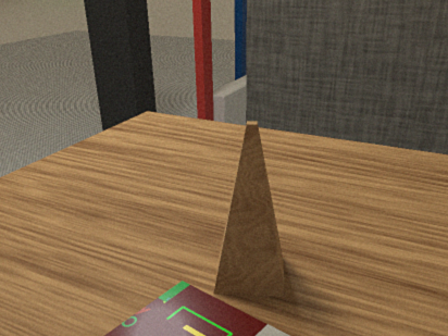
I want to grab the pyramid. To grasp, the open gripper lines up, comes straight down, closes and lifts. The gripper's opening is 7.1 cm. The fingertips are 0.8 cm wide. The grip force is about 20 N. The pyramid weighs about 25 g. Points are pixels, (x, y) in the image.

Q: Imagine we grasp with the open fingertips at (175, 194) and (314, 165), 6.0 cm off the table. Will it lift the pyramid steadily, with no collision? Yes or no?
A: No
